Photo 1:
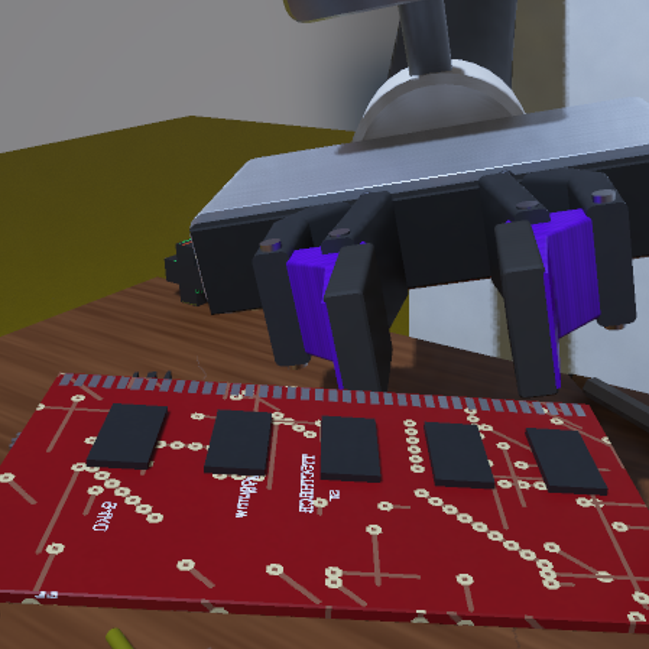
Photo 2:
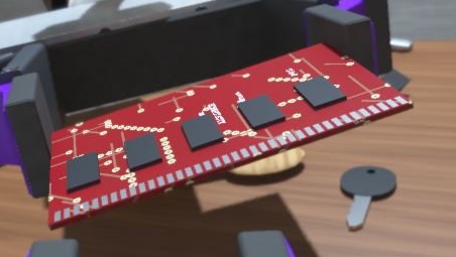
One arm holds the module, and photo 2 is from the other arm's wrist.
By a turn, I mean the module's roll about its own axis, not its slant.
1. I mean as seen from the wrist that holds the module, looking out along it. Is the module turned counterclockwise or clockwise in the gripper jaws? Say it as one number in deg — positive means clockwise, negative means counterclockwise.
5.7
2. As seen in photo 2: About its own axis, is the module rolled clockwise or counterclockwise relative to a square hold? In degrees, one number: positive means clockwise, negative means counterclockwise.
-5.7
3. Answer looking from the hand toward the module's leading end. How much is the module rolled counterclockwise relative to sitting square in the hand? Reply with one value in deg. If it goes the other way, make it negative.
-5.7
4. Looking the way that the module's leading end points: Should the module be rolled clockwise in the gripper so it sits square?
no
